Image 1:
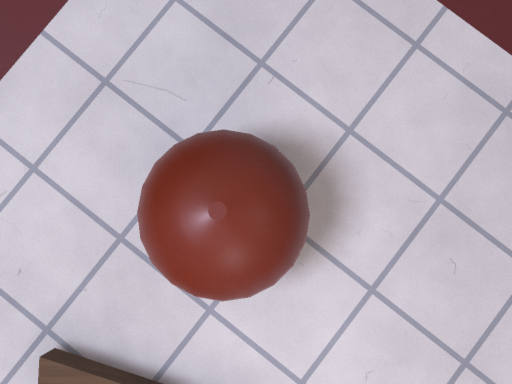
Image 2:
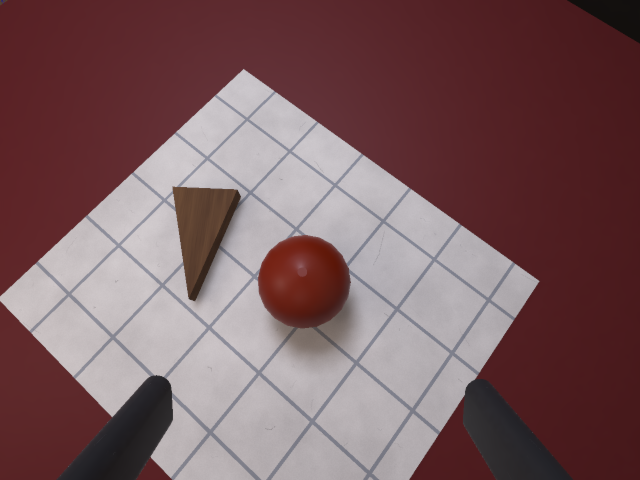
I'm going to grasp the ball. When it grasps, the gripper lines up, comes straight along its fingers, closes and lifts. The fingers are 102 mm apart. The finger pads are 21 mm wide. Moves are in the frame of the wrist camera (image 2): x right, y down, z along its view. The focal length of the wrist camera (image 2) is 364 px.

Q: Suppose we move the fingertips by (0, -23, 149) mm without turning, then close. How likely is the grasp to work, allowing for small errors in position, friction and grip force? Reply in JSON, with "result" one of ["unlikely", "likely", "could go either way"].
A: {"result": "likely"}
